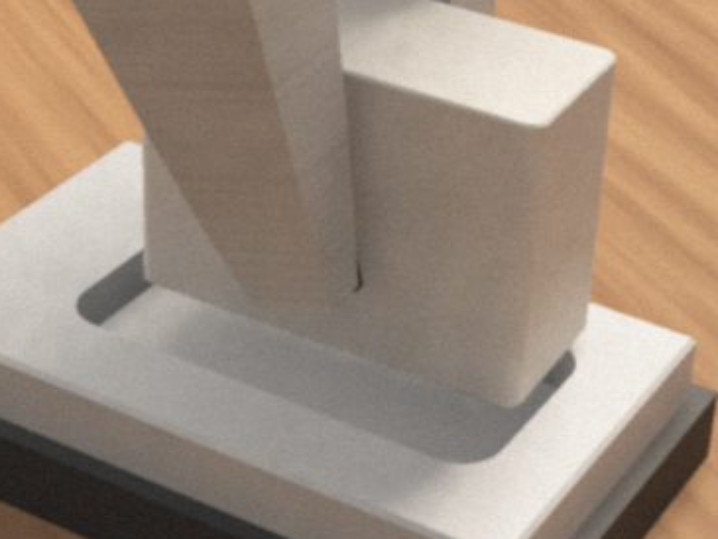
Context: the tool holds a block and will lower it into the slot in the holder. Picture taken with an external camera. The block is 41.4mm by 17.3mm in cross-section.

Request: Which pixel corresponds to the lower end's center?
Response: [364, 302]

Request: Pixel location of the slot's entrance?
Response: [324, 332]

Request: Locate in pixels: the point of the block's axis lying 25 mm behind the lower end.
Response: [374, 76]

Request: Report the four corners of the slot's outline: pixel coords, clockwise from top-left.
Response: [57, 310], [194, 211], [591, 353], [479, 475]

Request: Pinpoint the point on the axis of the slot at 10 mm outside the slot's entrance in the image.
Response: [327, 245]

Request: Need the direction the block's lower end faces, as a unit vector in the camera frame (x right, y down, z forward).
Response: [-0.07, 0.85, 0.53]

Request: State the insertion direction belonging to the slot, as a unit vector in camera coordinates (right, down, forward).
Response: [-0.07, 0.85, 0.53]

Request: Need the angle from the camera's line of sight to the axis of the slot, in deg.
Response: 55.7 deg

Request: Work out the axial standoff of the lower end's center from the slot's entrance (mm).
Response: 2 mm

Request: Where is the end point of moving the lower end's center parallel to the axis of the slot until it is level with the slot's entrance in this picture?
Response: [363, 316]

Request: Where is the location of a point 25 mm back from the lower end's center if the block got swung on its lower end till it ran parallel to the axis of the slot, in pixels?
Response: [374, 76]

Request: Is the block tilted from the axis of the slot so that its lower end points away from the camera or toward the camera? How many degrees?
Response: 0.0 deg

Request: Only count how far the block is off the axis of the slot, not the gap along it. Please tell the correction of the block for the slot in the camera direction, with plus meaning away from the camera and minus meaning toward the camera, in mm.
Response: -3 mm

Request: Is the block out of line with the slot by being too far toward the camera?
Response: No

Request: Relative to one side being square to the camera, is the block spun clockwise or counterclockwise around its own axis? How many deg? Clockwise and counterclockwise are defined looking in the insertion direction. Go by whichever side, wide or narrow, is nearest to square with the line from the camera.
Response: Clockwise, 28.0 deg

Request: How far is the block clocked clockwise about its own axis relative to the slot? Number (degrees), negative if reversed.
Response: -2.0

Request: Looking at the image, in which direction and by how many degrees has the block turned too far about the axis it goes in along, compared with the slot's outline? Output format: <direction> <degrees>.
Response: counterclockwise 2.0
